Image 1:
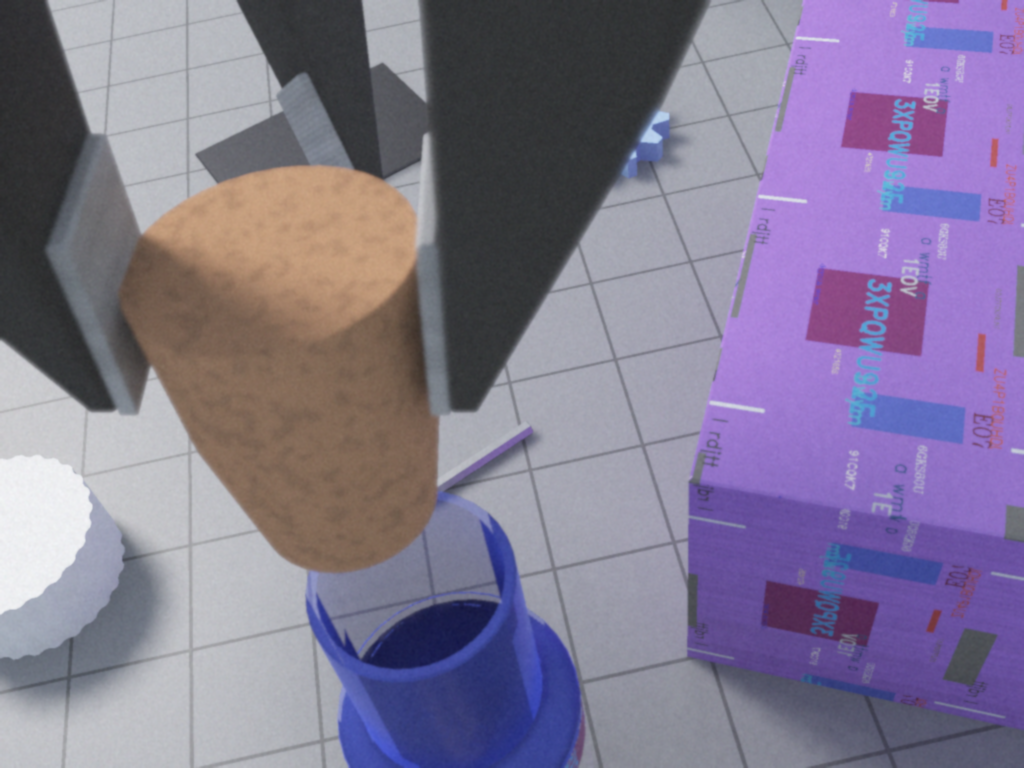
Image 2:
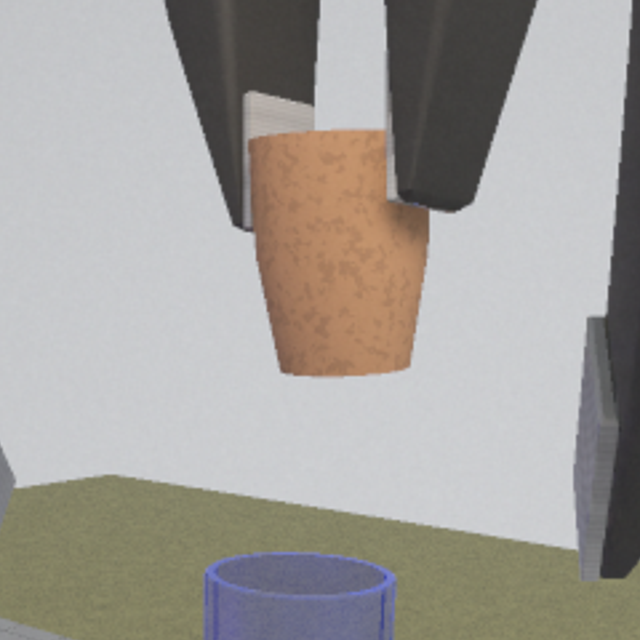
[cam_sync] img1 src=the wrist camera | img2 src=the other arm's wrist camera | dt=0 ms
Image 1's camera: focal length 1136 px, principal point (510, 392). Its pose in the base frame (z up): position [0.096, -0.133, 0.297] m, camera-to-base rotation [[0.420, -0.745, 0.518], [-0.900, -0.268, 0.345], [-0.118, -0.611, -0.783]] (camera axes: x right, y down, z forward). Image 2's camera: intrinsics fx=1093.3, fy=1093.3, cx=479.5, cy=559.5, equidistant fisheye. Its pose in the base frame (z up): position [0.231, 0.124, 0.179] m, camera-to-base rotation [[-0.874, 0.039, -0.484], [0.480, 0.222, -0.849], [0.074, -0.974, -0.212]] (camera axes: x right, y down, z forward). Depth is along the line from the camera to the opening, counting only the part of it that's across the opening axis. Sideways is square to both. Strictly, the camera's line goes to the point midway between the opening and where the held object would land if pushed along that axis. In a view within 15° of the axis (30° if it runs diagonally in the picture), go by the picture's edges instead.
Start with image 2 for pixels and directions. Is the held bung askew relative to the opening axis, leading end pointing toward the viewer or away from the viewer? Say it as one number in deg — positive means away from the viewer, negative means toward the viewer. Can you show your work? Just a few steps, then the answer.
If it were straight, the held bung would be seen about 87° from end-on
It's seen about 83° from end-on
Its back end leans 87 - 83 = 4° toward the viewer, so its leading end points away from the viewer
Answer: 4
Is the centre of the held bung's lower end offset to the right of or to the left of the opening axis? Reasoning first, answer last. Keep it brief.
Leading end at (345, 367), opening at (300, 573)
Gap along the axis ≈ 37.9 mm
Pushed straight in, it lands at (334, 567)
Its miss has a component of 33.5 px to the right
Scale that way ≈ 5.31 px/mm
Offset = 33.5 / 5.31 = 6.3 mm
Answer: Right
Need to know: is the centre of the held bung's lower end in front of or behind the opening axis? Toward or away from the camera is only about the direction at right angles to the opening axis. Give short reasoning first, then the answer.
Image 2: leading end at (345, 367), opening at (300, 573)
Image 1: leading end at (349, 500), opening at (410, 579)
Let g be the gap along the axis, d the offset away from image 2's camera, and s the offset to the right in image 2
s ≈ 6.3 mm
In image 2 it looks 38.1 mm out along the axis: 0.97 g + 0.23 d = 38.1
In image 1 it looks 12.9 mm out along the axis: 0.51 g - 0.79 d - 0.33 s = 12.9
Solving: g = 38.0 mm, d = 5.5 mm
Answer: Behind
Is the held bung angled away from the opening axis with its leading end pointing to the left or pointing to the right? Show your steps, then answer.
Leading end at (345, 367)
30 mm back along its center line: (341, 205)
If it were straight, that would be at (356, 206)
The difference has a component of 15.1 px to the left
At about 5.48 px/mm, that's 15.1 / 5.48 = 2.8 mm
Its back end leans asin(2.8 / 30) = 5° that way, so its leading end points to the right
Answer: Right
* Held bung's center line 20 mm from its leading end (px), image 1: (316, 397)
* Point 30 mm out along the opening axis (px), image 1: (371, 480)
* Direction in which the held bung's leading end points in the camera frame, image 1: [0.11, 0.70, 0.70]
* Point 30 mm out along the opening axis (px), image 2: (308, 410)
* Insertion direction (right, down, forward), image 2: [-0.07, 0.97, 0.21]
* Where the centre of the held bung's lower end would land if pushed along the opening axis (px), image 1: (403, 625)
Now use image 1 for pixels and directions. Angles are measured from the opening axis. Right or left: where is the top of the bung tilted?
right
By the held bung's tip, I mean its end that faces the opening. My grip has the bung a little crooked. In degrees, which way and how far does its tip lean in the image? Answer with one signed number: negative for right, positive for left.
3°
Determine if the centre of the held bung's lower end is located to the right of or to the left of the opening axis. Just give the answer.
Left
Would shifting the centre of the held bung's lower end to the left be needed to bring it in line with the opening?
No
